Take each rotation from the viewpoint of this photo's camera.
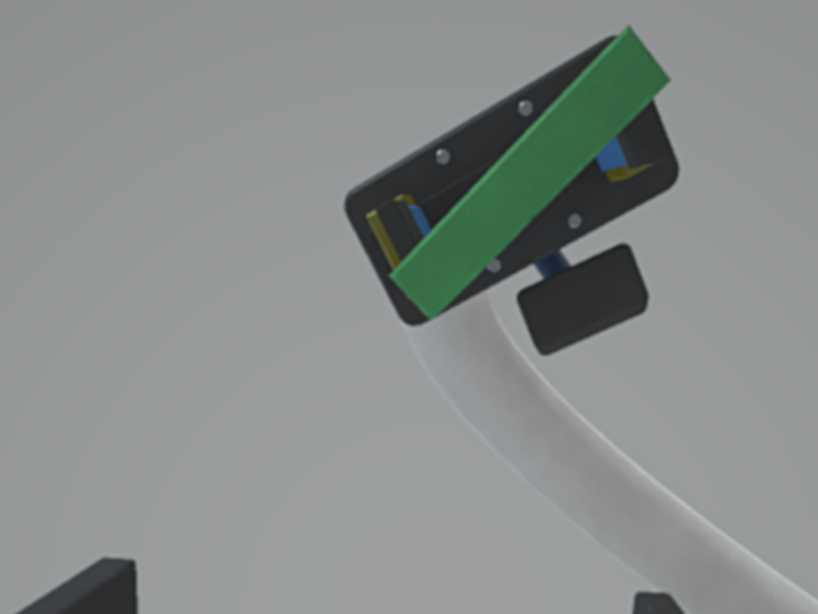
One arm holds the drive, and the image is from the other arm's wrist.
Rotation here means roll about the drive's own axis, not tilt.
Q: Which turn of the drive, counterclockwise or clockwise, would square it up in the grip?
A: Clockwise
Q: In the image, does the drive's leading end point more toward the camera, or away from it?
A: Toward
